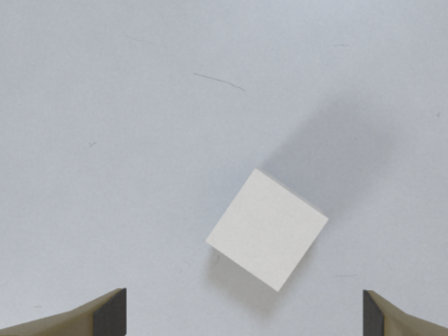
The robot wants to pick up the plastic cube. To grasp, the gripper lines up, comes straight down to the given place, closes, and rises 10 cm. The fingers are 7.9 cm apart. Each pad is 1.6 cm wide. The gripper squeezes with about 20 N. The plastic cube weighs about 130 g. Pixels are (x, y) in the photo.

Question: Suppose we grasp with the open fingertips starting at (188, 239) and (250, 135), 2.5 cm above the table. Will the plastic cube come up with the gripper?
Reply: No
